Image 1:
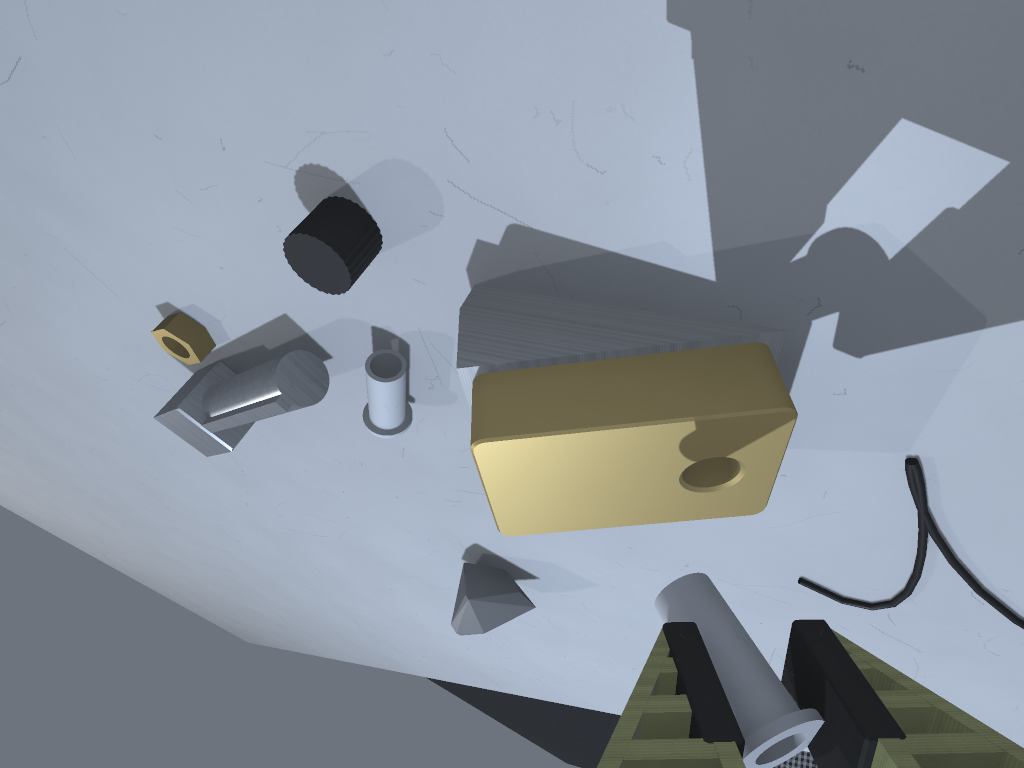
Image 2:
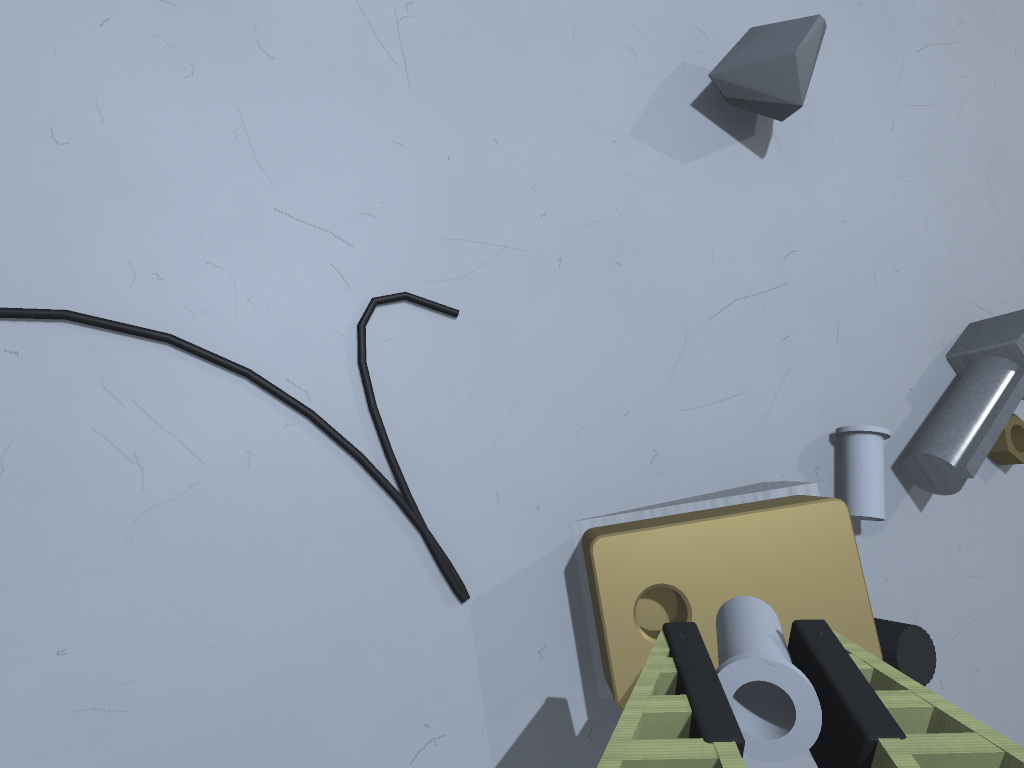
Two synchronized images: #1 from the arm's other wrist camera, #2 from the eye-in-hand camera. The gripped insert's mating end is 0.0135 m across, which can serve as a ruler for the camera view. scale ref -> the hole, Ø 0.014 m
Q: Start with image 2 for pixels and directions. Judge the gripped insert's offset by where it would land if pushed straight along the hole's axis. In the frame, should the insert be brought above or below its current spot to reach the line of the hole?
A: Below
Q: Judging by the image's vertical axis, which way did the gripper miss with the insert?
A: Up
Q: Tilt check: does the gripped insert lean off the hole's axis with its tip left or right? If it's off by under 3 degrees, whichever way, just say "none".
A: Right
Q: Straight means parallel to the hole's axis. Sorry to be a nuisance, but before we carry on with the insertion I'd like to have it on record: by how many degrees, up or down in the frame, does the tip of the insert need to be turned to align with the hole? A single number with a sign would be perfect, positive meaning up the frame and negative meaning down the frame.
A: -11°
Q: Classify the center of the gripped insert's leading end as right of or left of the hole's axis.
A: Right
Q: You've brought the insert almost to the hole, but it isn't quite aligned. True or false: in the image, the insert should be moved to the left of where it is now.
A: True
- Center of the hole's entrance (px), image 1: (712, 475)
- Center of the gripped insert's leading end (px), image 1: (682, 593)
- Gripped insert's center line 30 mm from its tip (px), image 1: (770, 732)
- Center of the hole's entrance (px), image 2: (662, 614)
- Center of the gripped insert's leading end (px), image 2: (747, 625)
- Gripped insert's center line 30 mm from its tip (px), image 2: (761, 700)
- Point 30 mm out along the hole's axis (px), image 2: (696, 647)
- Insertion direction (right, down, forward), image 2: [0.00, 0.14, 0.99]
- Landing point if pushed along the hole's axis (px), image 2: (707, 598)
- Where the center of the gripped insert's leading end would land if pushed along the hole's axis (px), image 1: (658, 484)
